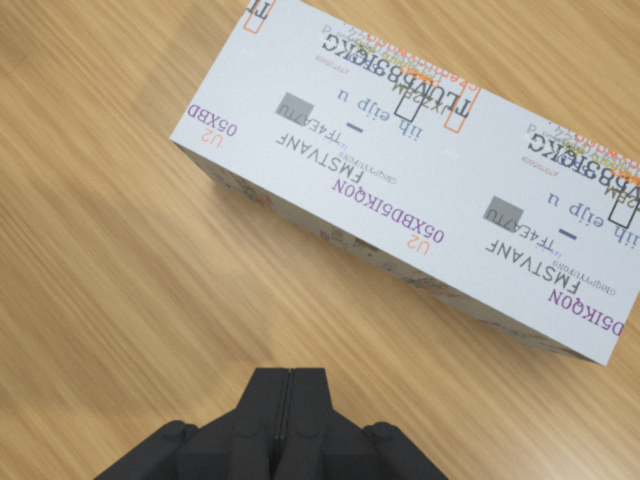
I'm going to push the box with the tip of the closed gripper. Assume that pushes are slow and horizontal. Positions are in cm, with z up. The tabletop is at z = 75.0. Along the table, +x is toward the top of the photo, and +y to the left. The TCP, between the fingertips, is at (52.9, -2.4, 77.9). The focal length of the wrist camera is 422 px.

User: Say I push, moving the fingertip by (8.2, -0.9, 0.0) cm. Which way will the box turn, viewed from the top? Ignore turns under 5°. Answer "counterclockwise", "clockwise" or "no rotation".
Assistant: clockwise
